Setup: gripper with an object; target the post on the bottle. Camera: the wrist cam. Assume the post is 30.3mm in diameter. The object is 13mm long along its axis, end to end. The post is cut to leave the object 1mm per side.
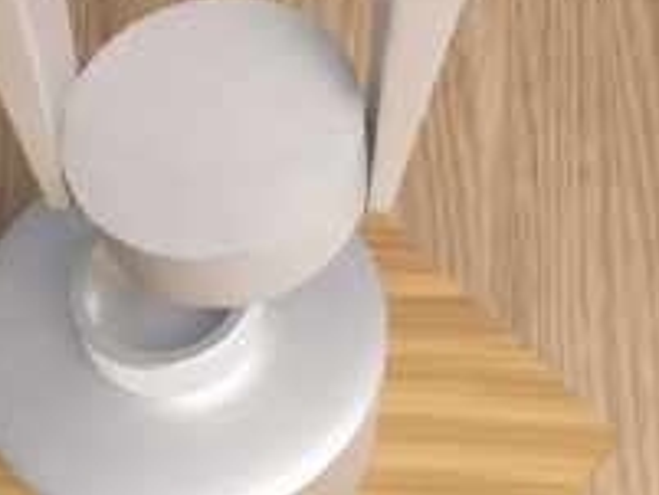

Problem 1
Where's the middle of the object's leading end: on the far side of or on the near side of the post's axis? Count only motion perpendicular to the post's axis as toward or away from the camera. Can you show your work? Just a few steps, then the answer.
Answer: Bottom at (228, 180), post at (161, 280)
Gap along the axis ≈ 31.8 mm
Pushed straight on, it lands at (244, 296)
Its miss has a component of 33.5 px to the near side
Scale that way ≈ 5.7 px/mm
Offset = 33.5 / 5.7 = 5.9 mm
Answer: near side
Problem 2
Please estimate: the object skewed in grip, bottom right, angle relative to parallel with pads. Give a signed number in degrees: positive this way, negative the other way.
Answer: 7
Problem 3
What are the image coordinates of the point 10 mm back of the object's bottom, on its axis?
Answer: (213, 135)
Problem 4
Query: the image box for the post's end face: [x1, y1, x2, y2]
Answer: [69, 200, 253, 365]
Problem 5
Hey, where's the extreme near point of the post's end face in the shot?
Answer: (177, 362)
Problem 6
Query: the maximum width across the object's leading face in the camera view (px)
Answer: 281 px
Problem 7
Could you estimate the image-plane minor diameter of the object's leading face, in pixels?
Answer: 238 px
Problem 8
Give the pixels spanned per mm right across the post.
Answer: 6.4
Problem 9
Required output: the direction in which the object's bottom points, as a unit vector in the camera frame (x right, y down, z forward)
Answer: [0.15, 0.36, 0.92]
